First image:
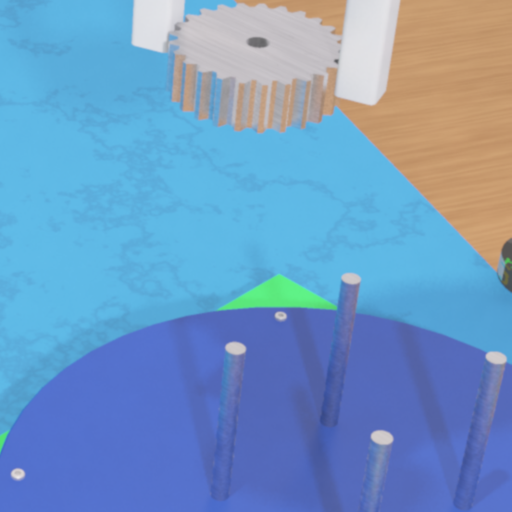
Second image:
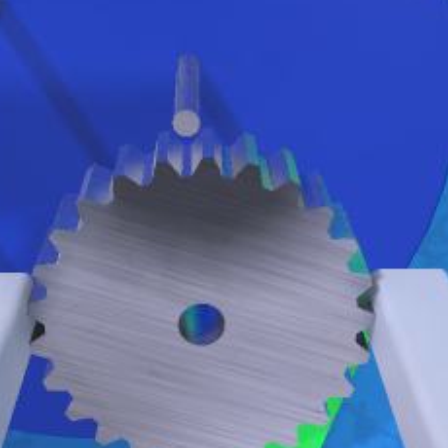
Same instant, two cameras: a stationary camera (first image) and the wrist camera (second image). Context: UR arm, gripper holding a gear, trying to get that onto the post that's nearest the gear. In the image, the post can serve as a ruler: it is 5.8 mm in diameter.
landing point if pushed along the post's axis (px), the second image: (200, 124)
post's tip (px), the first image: (235, 348)
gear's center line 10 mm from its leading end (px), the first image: (256, 54)
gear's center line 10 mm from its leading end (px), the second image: (201, 313)
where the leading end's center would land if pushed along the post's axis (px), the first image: (226, 344)
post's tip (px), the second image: (186, 123)
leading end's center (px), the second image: (201, 282)
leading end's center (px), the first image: (253, 89)
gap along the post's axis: 82 mm
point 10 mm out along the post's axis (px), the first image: (238, 320)
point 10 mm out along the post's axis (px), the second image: (185, 136)
